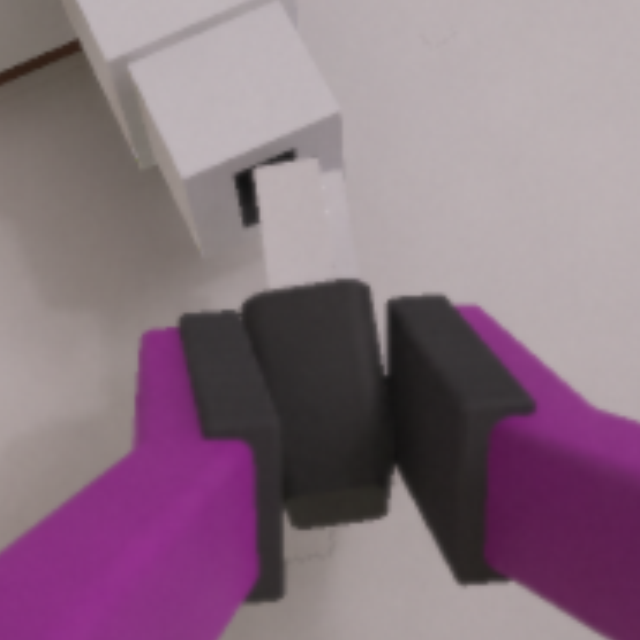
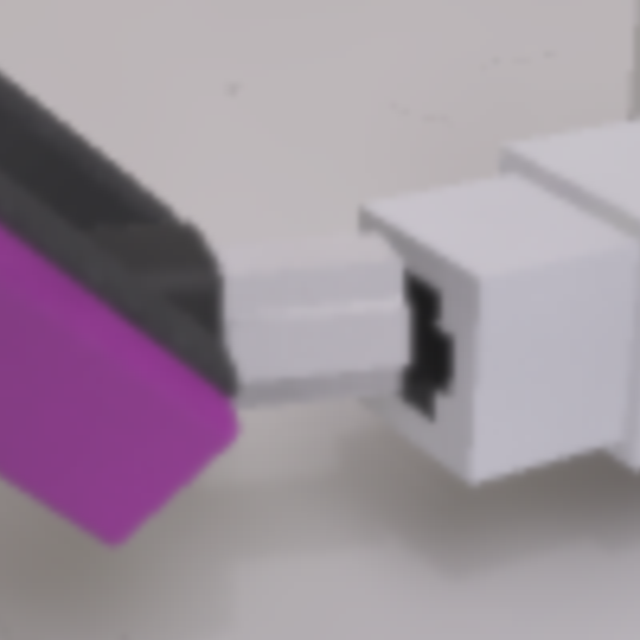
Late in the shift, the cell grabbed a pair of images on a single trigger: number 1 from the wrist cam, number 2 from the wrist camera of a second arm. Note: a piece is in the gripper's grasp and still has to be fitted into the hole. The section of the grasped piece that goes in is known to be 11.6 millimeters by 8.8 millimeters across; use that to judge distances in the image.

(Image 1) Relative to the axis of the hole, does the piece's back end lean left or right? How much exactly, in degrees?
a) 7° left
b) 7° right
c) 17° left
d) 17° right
c
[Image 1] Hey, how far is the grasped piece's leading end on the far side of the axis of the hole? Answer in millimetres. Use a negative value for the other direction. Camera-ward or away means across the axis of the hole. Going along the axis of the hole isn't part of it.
-3.8
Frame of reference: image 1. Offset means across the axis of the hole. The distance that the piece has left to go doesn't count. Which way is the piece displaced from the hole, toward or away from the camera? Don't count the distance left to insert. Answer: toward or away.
toward
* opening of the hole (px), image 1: (268, 189)
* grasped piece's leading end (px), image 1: (291, 189)
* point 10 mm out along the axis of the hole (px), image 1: (306, 262)
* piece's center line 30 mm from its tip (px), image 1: (328, 453)
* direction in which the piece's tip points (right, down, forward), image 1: [-0.08, -0.92, 0.37]
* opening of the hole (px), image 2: (414, 342)
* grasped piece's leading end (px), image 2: (391, 311)
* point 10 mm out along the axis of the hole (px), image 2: (311, 368)
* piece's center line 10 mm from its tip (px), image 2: (271, 323)
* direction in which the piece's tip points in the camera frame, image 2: [0.96, -0.14, 0.23]
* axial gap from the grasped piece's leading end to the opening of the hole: 3.3 mm
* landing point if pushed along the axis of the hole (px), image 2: (425, 303)
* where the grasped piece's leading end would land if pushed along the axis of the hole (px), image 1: (278, 165)
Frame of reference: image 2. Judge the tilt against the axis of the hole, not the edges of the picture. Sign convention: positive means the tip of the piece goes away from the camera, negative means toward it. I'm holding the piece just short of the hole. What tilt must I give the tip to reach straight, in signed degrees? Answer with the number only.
15
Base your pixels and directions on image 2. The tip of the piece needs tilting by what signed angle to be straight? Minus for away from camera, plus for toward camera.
-15°
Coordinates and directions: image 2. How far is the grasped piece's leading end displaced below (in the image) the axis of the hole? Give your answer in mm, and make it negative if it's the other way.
-2.9
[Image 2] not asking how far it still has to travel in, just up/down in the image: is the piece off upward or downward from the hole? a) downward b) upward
b
